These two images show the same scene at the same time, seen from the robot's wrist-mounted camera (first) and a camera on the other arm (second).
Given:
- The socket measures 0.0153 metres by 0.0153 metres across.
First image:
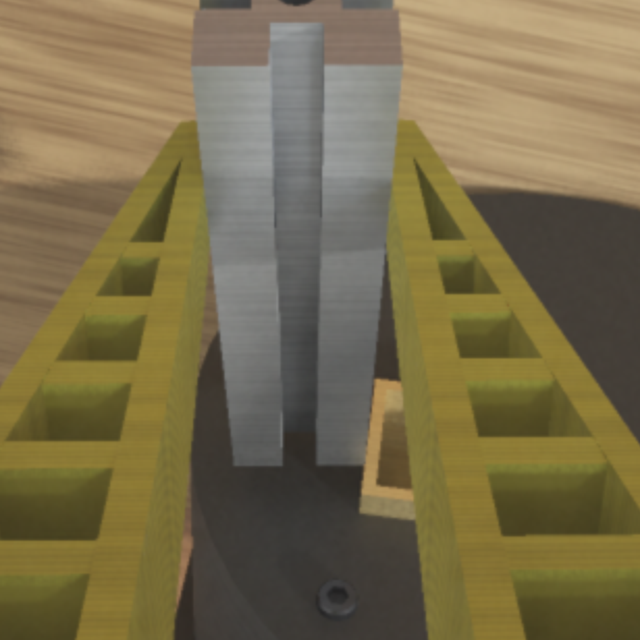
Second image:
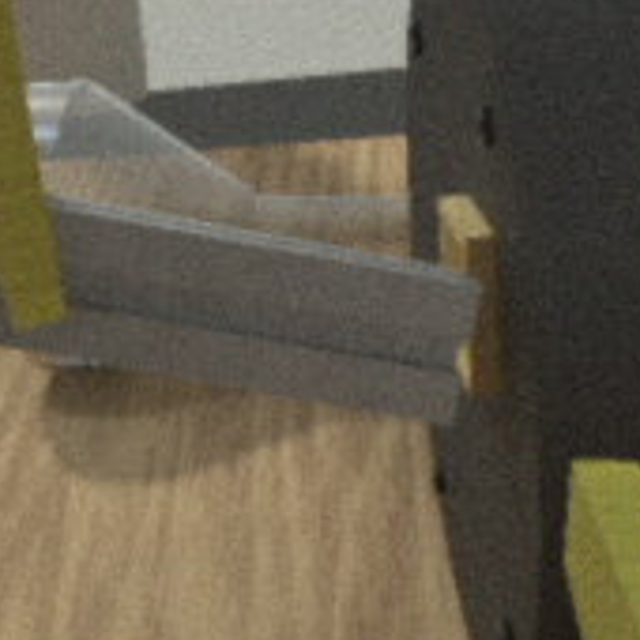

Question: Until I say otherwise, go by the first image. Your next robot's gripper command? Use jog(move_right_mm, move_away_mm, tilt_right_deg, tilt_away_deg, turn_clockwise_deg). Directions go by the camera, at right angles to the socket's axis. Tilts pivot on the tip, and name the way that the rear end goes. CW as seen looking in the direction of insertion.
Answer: jog(17.7, -0.4, 0, 17, 8)

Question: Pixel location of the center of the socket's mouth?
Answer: (445, 443)

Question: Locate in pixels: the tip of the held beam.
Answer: (299, 406)

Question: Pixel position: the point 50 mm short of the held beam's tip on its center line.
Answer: (297, 144)

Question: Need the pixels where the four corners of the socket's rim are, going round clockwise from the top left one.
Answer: (386, 389), (510, 404), (510, 503), (375, 485)

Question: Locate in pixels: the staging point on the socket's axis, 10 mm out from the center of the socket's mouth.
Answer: (455, 384)

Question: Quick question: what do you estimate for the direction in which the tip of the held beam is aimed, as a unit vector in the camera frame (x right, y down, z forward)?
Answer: [-0.01, 0.59, 0.81]

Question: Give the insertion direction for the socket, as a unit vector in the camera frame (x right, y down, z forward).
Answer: [-0.04, 0.79, 0.61]

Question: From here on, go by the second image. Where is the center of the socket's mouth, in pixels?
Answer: (454, 295)

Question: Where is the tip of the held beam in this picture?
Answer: (453, 345)

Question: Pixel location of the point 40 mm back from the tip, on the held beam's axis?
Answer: (88, 279)

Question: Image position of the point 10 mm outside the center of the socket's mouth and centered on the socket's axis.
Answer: (368, 304)

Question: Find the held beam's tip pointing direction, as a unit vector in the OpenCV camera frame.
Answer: [0.98, 0.16, 0.15]

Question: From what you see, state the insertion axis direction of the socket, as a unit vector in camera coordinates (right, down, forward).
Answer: [0.99, -0.11, 0.04]

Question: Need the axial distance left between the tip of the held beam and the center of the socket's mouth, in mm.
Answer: 2.9 mm

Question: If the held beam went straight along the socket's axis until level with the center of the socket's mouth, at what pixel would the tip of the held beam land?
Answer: (480, 343)

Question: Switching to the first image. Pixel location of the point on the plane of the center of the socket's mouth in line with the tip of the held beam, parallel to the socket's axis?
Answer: (298, 423)
